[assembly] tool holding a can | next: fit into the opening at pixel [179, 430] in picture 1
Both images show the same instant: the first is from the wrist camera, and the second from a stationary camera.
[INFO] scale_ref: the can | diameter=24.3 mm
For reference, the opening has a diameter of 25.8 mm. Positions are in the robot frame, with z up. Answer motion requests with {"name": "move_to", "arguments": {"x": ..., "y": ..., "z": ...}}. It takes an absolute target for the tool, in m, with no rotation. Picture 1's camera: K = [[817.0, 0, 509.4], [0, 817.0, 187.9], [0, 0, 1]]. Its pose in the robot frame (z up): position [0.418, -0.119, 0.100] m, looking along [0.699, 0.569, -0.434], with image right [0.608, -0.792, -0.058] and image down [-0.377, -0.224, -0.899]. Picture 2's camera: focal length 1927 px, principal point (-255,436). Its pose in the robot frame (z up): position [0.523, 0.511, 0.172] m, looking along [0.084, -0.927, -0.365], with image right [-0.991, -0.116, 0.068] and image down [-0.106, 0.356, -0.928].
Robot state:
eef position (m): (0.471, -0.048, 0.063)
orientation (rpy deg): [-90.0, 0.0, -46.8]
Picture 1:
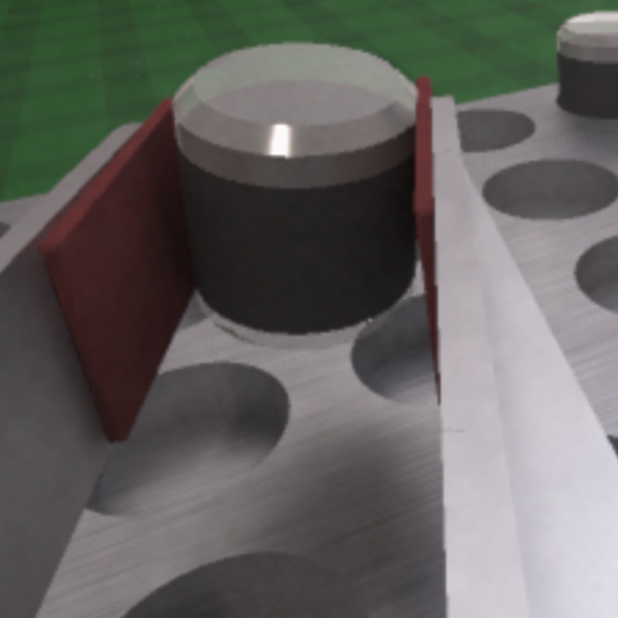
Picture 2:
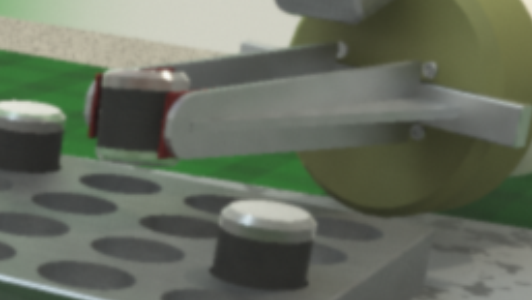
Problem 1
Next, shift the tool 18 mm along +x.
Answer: {"name": "move_to", "arguments": {"x": 0.489, "y": -0.048, "z": 0.063}}
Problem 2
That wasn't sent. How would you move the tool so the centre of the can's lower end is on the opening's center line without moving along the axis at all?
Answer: {"name": "move_to", "arguments": {"x": 0.456, "y": -0.038, "z": 0.063}}
